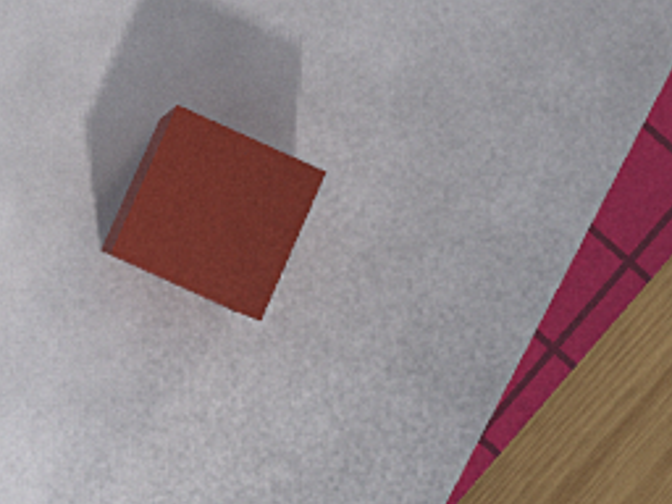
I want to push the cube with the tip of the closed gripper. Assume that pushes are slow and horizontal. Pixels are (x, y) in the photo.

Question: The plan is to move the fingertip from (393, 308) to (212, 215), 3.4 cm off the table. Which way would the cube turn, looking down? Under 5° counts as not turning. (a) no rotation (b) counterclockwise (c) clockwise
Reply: a
